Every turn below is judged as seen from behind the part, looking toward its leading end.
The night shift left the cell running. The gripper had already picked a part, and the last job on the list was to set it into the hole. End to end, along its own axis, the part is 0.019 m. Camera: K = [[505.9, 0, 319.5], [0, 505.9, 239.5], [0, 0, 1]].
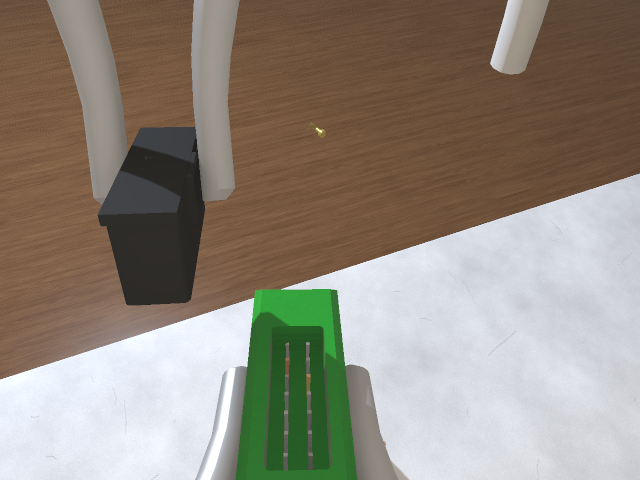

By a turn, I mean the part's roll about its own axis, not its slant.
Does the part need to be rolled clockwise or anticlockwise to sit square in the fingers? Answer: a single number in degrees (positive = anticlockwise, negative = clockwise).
5

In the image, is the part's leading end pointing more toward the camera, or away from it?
Away
